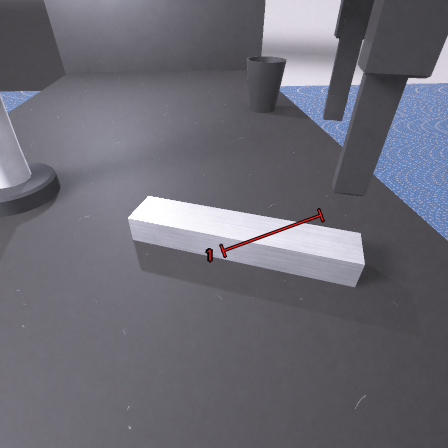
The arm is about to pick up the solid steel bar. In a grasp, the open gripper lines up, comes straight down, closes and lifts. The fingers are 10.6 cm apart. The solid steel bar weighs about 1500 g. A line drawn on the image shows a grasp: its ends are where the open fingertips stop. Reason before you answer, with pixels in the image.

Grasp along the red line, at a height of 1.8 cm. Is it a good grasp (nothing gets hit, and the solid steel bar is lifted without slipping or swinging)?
Open fingertips: [223, 250] and [320, 215]
Way in: clear.
The fingers overlap it by 0.8 cm from their tips.
They meet a corner or a slope.
That's too steep for friction to hold.
Answer: No
